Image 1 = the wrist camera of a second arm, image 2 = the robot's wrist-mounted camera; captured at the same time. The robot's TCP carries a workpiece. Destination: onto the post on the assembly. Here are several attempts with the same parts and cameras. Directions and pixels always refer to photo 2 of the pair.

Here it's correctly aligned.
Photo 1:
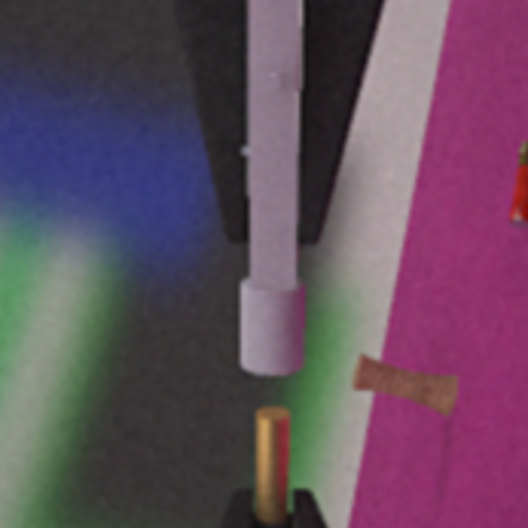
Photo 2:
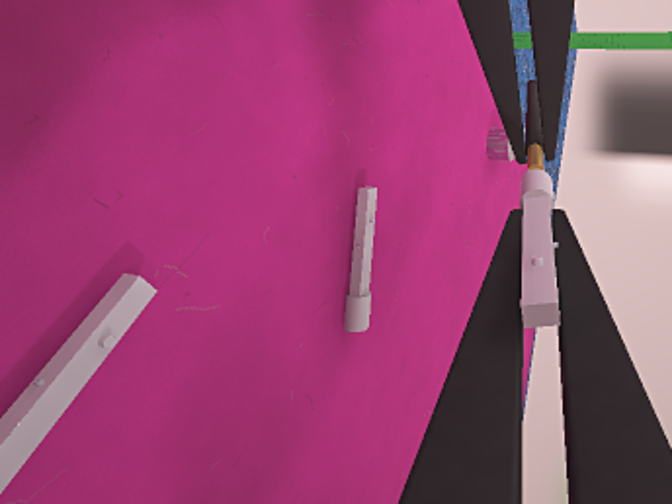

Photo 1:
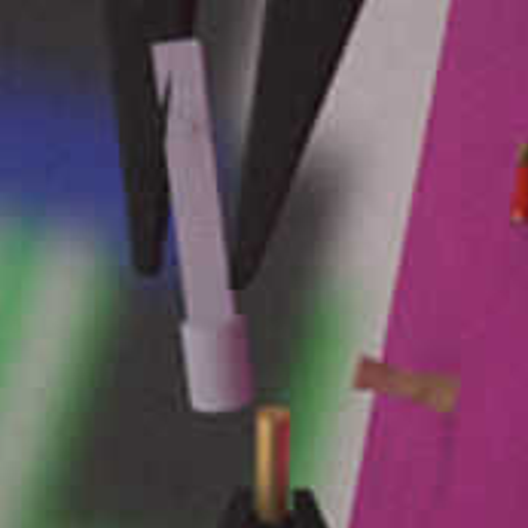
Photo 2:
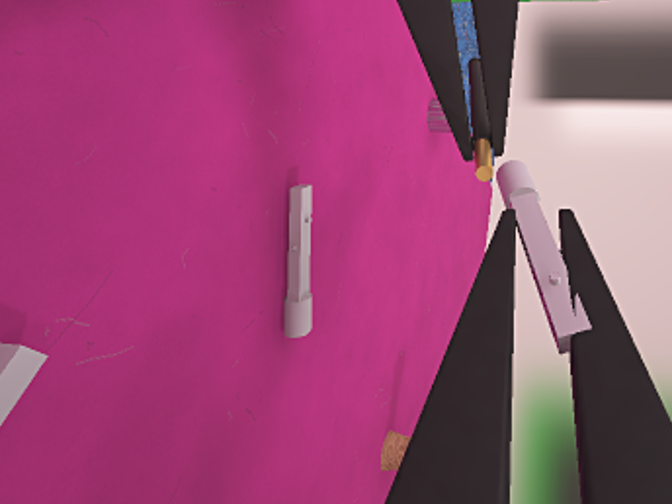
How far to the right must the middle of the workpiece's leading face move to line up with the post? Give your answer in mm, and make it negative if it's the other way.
-9.9
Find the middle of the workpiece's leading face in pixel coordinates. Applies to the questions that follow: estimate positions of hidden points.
x=511, y=173
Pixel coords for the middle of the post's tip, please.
x=484, y=173

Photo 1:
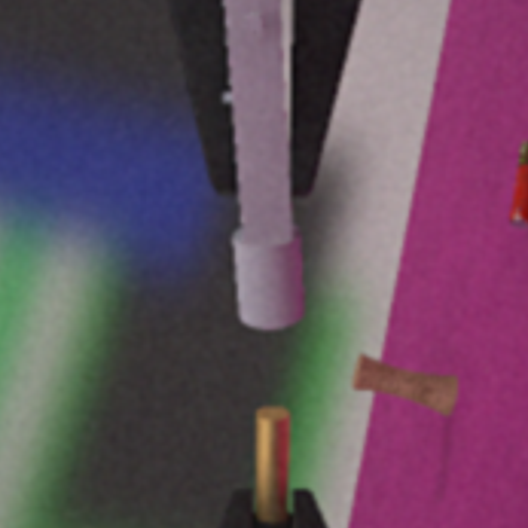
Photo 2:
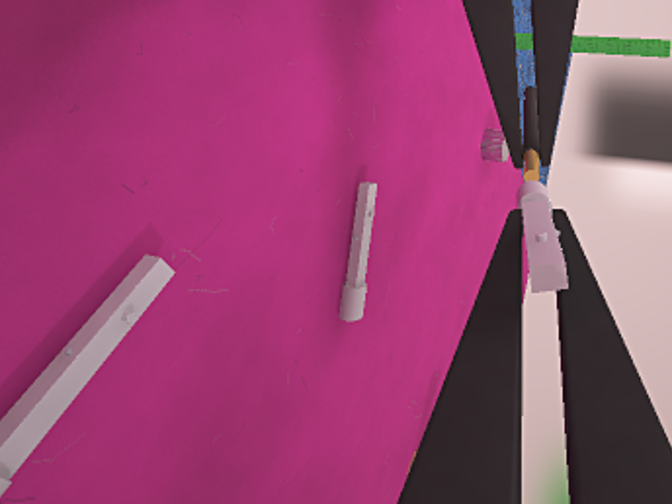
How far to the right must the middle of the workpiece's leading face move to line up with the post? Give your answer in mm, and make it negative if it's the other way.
-0.1
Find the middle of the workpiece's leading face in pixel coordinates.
x=532, y=196
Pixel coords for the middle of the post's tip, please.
x=531, y=177

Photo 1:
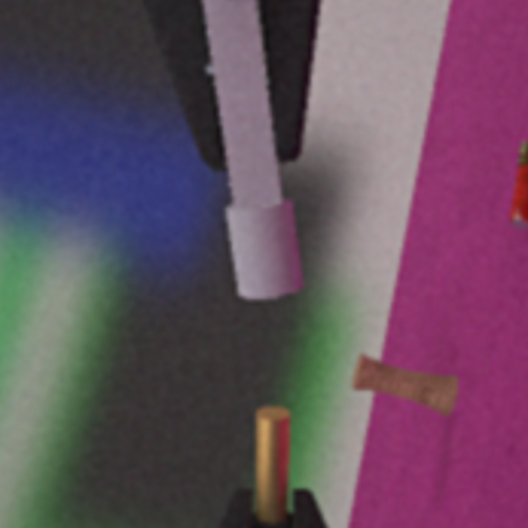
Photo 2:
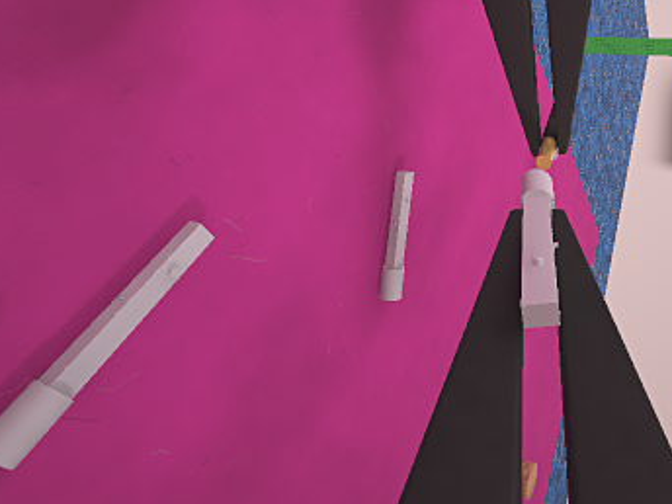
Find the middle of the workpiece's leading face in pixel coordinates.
x=536, y=183
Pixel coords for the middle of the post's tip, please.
x=543, y=162

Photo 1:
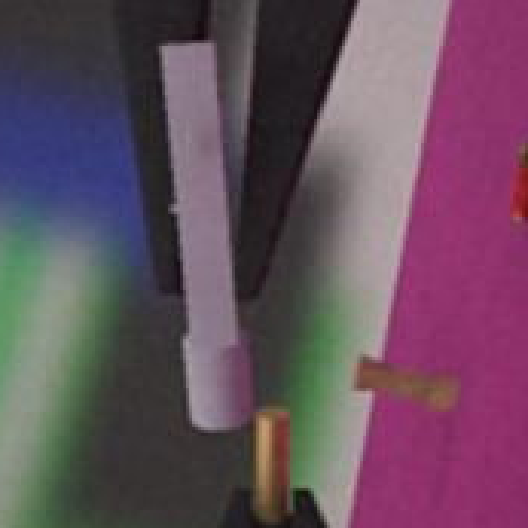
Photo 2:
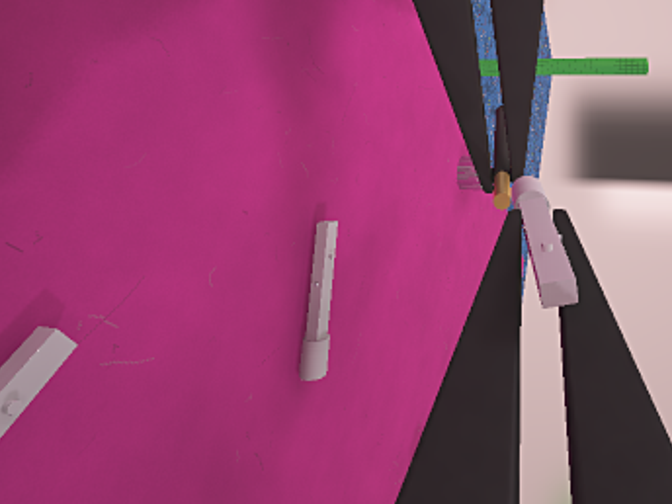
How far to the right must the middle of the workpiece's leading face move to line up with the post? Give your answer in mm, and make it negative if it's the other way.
-9.4
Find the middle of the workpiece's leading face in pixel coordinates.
x=526, y=191
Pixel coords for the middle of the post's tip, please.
x=502, y=201

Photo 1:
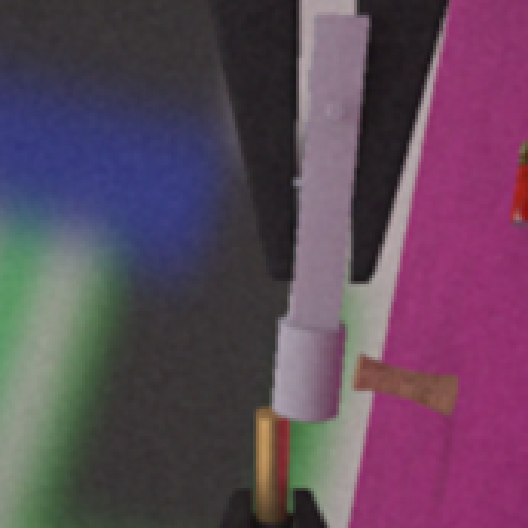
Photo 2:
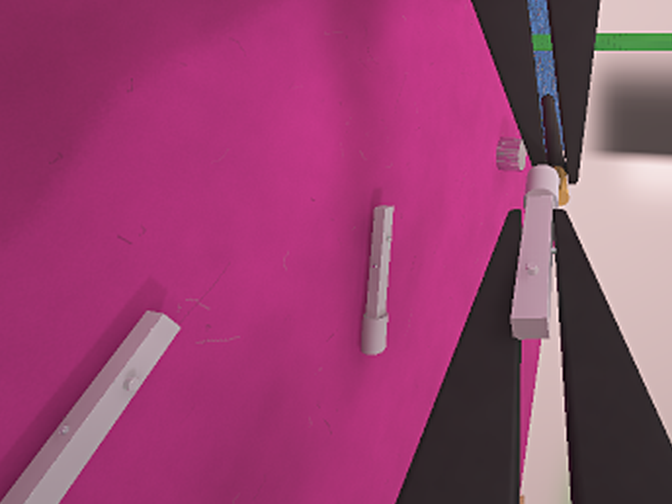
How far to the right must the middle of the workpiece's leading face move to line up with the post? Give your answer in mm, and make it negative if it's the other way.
+5.9
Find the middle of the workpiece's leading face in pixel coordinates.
x=542, y=178
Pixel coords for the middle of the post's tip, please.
x=560, y=197
